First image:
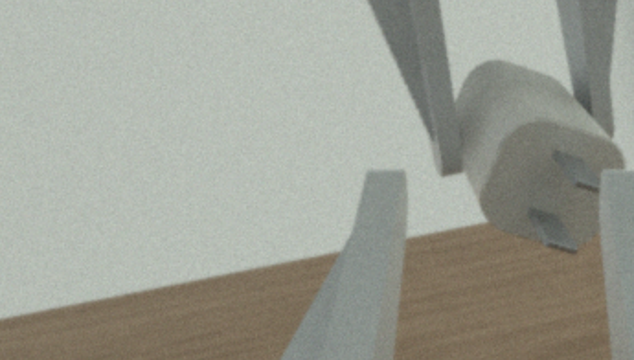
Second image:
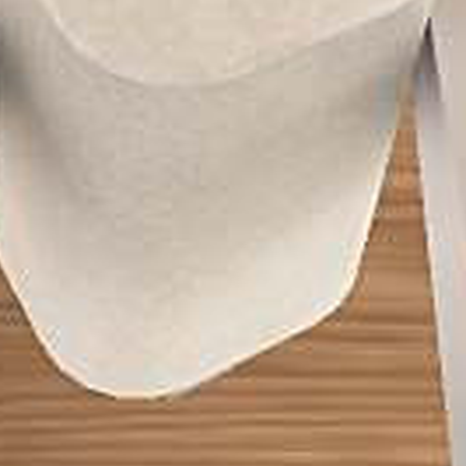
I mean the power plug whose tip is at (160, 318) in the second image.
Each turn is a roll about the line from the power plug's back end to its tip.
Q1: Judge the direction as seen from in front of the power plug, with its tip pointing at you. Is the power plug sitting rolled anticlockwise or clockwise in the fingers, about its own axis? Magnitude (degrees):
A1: 29 degrees clockwise
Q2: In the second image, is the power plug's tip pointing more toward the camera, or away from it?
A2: away
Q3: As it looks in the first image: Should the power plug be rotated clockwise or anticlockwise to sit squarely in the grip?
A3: anticlockwise
